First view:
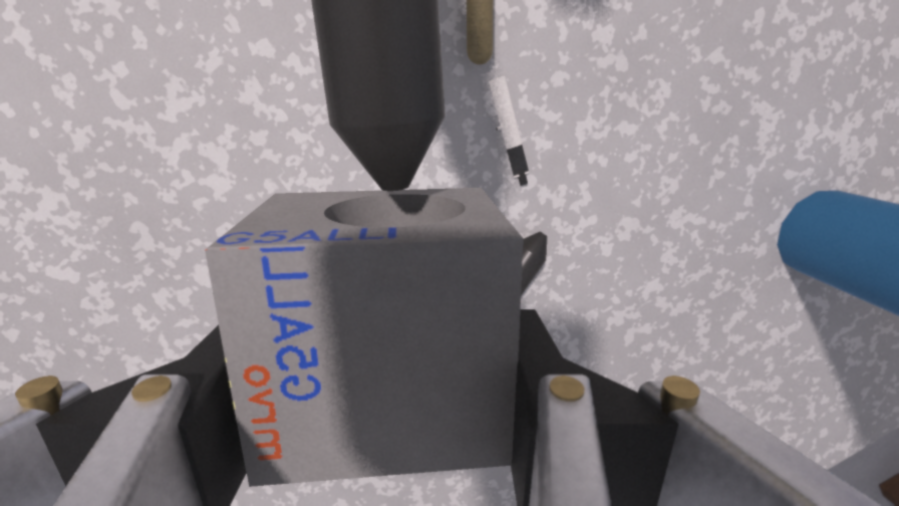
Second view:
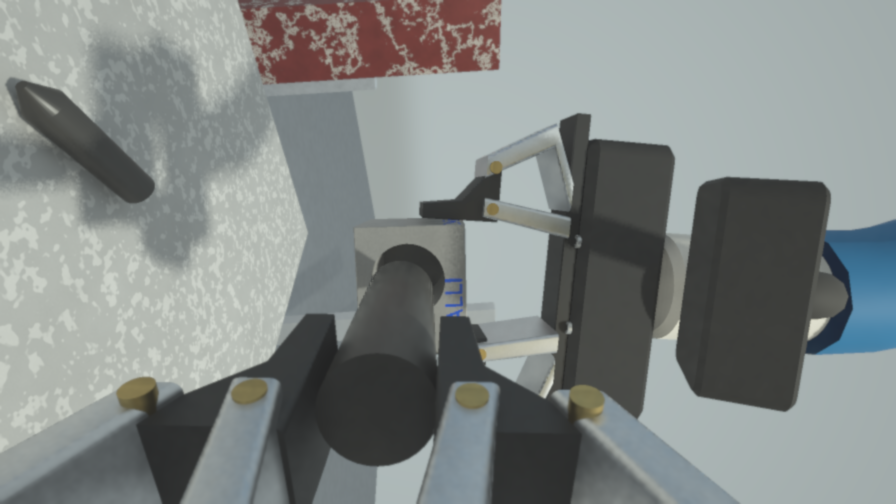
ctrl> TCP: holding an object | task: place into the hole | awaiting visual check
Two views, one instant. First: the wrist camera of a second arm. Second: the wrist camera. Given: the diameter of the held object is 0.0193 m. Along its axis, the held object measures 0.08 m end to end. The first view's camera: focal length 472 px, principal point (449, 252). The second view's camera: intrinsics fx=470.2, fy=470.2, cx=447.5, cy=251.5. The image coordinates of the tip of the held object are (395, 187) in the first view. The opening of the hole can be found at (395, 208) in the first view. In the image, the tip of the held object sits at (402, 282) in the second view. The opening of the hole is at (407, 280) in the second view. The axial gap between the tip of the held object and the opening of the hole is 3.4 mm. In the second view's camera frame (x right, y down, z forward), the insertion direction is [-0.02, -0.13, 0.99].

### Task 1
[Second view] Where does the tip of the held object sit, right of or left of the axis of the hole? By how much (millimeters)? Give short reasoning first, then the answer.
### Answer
Tip at (402, 282), hole at (407, 280)
Gap along the axis ≈ 3.4 mm
Pushed straight in, it lands at (403, 280)
Its miss has a component of 4.4 px left
Scale that way ≈ 3.04 px/mm
Offset = 4.4 / 3.04 = 1.4 mm
Answer: Left, 1.4 mm
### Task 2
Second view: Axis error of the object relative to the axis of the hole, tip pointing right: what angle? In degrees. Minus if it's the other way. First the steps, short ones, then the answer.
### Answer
Tip at (402, 282)
50 mm back along its center line: (391, 340)
If it were straight, that would be at (384, 328)
The difference has a component of 7.0 px right
At about 4.61 px/mm, that's 7.0 / 4.61 = 1.5 mm
Its tail end leans asin(1.5 / 50) = 2° that way, so its tip points left
Answer: -2
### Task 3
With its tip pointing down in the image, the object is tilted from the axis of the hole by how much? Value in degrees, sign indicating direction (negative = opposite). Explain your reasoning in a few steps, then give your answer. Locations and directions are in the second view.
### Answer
Tip at (402, 282)
50 mm back along its center line: (391, 340)
If it were straight, that would be at (384, 328)
The difference has a component of 12.0 px down in the image
At about 4.45 px/mm, that's 12.0 / 4.45 = 2.7 mm
Its tail end leans asin(2.7 / 50) = 3° that way, so its tip points up in the image
Answer: -3
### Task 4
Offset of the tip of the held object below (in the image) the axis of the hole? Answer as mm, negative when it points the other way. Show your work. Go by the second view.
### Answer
Tip at (402, 282), hole at (407, 280)
Gap along the axis ≈ 3.4 mm
Pushed straight in, it lands at (403, 280)
Its miss has a component of 0.0 px up in the image
Scale that way ≈ 2.98 px/mm
Offset = 0.0 / 2.98 = 0.0 mm
Answer: 0.0
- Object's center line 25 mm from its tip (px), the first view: (378, 31)
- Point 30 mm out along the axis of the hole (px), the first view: (386, 19)
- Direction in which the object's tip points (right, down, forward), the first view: [0.06, 0.93, 0.35]
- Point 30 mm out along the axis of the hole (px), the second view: (400, 302)
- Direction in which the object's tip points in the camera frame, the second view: [-0.05, -0.19, 0.98]
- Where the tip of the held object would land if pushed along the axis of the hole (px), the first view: (396, 206)
